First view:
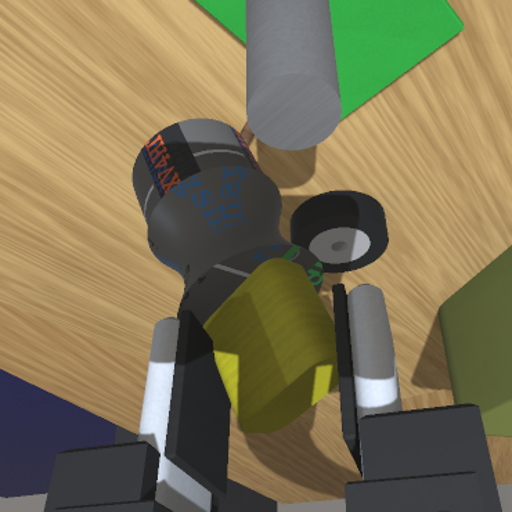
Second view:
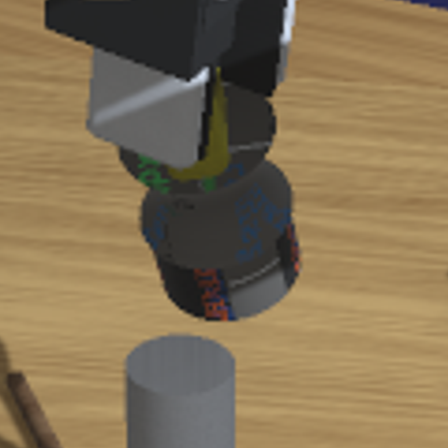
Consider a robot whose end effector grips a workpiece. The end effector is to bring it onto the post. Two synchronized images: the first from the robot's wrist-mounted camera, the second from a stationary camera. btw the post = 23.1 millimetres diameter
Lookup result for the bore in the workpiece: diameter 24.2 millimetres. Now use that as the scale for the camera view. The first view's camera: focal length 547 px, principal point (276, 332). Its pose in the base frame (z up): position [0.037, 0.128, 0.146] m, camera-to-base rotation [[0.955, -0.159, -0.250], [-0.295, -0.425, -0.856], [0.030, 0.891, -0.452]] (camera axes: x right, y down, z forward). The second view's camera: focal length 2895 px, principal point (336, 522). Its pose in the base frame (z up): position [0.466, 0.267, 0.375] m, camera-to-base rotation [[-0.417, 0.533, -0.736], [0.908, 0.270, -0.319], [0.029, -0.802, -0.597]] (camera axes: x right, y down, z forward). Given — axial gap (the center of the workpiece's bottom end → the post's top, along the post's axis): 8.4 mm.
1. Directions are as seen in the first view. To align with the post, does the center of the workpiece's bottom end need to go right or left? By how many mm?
right, 25 mm
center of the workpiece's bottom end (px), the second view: (231, 267)
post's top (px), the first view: (294, 114)
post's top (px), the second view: (180, 364)
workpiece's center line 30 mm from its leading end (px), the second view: (207, 174)

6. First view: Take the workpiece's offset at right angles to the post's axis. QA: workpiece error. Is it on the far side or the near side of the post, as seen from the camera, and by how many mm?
Far side, 11 mm

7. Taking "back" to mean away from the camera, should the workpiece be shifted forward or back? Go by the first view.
forward

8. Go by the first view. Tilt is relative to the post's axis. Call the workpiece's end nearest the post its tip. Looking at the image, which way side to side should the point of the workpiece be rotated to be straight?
Right

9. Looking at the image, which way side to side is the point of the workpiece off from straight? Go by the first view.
Left
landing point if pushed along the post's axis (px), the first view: (193, 147)
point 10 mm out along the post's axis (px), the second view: (180, 324)
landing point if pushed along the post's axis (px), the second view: (230, 300)
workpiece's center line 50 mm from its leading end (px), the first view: (264, 326)
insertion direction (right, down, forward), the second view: [-0.03, 0.80, 0.60]
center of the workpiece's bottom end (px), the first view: (192, 171)

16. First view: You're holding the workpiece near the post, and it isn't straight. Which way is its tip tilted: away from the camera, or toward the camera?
away
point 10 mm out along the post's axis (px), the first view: (295, 145)
